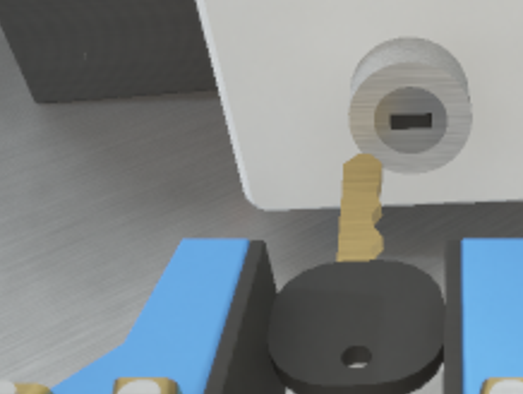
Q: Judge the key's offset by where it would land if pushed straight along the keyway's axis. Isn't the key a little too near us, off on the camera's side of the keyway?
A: No
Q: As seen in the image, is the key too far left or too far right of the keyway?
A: Too far left
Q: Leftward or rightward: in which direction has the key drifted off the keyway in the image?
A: Leftward
